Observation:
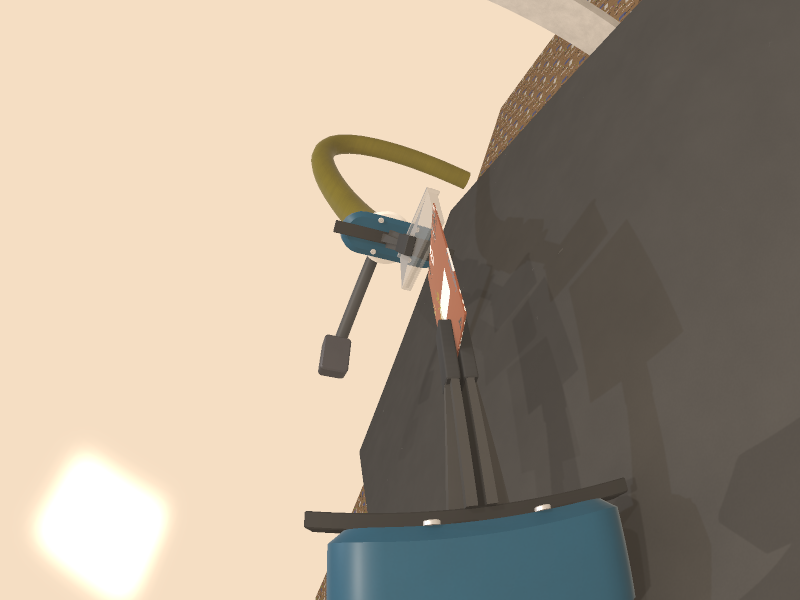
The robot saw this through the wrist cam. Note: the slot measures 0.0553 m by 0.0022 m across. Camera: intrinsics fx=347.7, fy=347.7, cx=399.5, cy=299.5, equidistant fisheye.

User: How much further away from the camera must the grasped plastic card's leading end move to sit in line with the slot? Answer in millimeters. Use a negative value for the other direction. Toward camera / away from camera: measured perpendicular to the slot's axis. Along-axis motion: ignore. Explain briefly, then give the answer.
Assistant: Tip at x=431, y=242, slot at x=421, y=257
Gap along the axis ≈ 5.9 mm
Pushed straight in, it lands at x=430, y=236
Its miss has a component of 19.6 px nearer to the camera
Scale that way ≈ 1.27 px/mm
Offset = 19.6 / 1.27 = 15.4 mm
=> 15.4

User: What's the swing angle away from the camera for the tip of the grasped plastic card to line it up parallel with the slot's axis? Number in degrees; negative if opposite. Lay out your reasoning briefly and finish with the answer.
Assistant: Tip at x=431, y=242
50 mm back along its center line: x=444, y=299
If it were straight, that would be at x=441, y=302
The difference has a component of 1.9 px nearer to the camera
At about 1.41 px/mm, that's 1.9 / 1.41 = 1.3 mm
Its back end leans asin(1.3 / 50) = 1° that way, so its tip points further from the camera
=> -1

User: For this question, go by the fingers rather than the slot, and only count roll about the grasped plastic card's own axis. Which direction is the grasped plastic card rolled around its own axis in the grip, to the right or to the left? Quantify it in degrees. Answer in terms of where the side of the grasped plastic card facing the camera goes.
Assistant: 0°

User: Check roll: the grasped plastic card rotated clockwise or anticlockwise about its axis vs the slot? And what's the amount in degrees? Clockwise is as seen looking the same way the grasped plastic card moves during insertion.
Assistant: anticlockwise, 19°

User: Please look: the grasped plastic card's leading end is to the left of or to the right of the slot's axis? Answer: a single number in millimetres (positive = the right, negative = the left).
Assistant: 7.3
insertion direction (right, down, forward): [-0.03, -0.71, 0.70]
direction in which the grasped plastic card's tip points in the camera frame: [-0.06, -0.69, 0.72]
